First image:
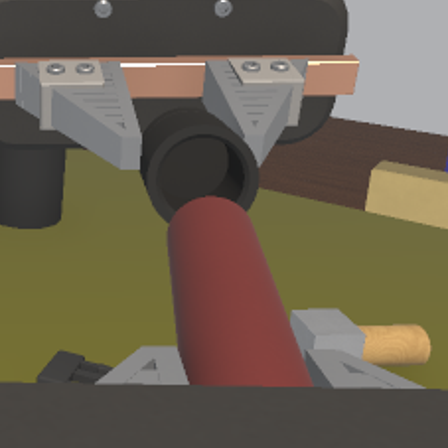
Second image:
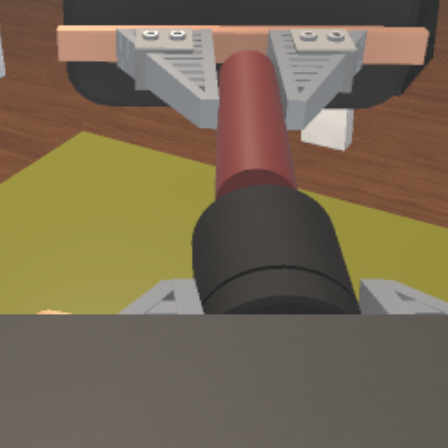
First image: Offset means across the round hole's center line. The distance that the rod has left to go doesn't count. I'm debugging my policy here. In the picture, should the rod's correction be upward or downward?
Upward

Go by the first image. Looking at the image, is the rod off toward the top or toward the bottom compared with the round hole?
It's off toward the bottom of the image.

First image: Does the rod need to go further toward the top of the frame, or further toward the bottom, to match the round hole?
Further toward the top

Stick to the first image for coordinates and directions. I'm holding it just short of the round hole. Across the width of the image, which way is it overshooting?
To the left.

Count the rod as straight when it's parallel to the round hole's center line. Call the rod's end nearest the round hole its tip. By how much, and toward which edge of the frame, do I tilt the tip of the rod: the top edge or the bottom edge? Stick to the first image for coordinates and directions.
6° toward the bottom edge

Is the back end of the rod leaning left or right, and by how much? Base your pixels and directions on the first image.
Left, 4°

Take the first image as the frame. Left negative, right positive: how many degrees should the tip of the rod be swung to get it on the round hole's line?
-4°

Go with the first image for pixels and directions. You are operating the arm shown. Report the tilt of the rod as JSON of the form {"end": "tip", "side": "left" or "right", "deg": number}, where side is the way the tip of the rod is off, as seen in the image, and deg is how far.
{"end": "tip", "side": "right", "deg": 4}
